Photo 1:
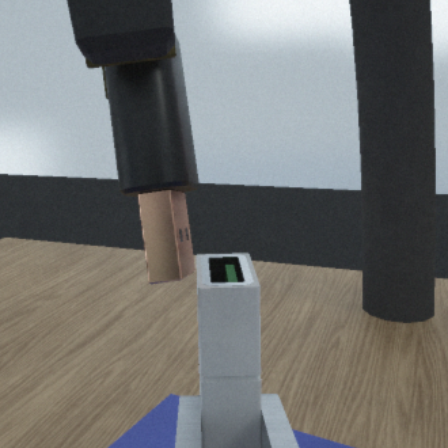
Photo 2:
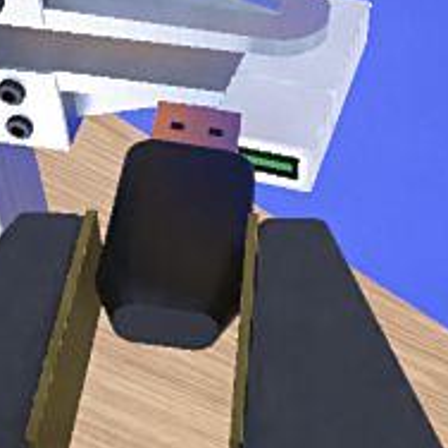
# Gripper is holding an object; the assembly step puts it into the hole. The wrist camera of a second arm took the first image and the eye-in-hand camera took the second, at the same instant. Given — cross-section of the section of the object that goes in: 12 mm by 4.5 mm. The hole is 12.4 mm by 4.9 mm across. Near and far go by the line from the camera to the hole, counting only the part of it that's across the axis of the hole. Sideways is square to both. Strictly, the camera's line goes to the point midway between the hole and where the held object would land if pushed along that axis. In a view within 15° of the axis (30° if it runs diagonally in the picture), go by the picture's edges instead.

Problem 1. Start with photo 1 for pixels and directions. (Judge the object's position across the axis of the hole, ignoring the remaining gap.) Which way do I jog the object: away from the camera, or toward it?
away

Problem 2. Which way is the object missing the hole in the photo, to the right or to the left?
It's missing it to the left.

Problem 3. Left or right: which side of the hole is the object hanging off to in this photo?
left

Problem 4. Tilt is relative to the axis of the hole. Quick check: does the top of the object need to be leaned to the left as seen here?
No.

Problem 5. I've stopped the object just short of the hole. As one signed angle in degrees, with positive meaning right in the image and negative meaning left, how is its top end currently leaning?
-6.5°

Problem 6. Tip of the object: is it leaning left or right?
Right.

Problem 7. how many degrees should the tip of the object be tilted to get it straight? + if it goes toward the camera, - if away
-14.1°
